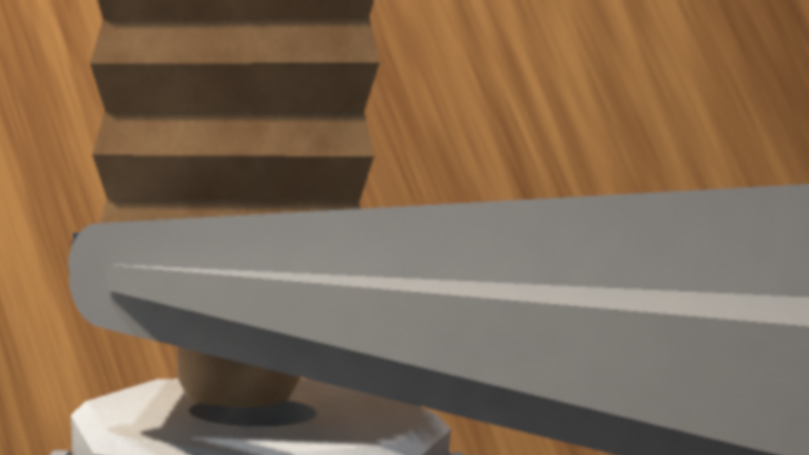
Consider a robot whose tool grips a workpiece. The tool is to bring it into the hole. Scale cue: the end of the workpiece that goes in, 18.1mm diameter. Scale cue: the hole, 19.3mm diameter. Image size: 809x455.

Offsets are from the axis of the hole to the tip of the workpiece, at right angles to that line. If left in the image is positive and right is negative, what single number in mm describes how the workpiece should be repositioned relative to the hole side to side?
-2.3 mm
